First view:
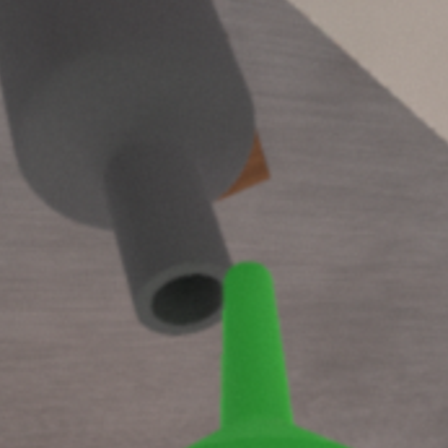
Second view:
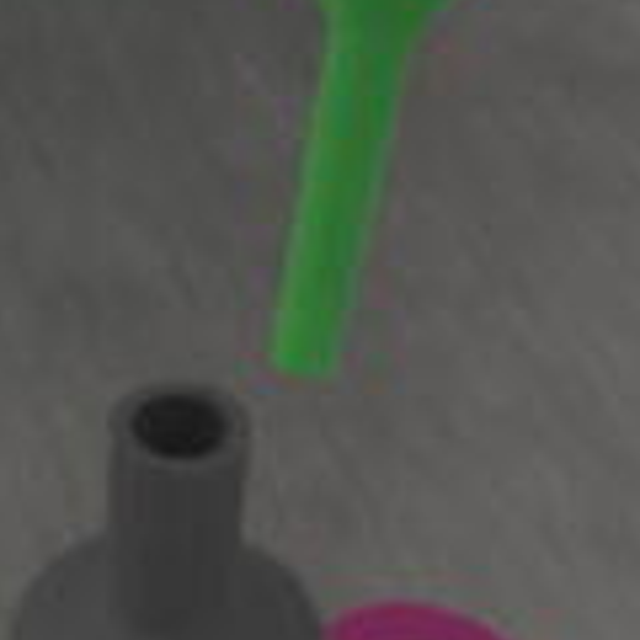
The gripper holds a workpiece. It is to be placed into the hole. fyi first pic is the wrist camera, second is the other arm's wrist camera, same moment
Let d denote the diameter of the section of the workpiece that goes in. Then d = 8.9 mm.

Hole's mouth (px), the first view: (188, 300)
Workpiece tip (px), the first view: (248, 282)
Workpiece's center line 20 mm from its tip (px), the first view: (252, 357)
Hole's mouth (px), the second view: (179, 426)
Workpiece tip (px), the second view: (302, 366)
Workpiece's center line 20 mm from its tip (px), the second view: (337, 199)
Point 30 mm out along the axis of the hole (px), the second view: (191, 219)
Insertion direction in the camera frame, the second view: [0.02, 0.73, 0.68]
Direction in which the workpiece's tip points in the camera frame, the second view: [-0.14, 0.92, 0.36]
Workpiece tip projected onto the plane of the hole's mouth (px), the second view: (295, 422)
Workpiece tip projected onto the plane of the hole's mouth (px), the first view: (233, 240)
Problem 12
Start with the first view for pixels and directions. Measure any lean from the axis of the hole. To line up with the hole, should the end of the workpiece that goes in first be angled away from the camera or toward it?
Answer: toward
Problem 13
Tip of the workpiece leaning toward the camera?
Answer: No
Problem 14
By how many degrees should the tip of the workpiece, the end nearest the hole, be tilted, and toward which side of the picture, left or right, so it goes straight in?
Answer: 9° to the left
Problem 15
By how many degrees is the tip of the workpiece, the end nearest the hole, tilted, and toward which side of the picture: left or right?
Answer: 9° to the right
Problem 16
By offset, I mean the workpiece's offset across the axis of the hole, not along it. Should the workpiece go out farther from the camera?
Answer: Yes
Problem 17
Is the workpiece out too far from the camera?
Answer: No
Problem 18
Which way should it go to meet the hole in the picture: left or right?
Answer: Left
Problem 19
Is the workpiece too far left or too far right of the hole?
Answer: right
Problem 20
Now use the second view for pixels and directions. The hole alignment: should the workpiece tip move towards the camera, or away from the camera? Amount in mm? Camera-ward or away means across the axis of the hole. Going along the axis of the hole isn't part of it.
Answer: 2.5 mm towards
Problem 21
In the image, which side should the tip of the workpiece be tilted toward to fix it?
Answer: Right
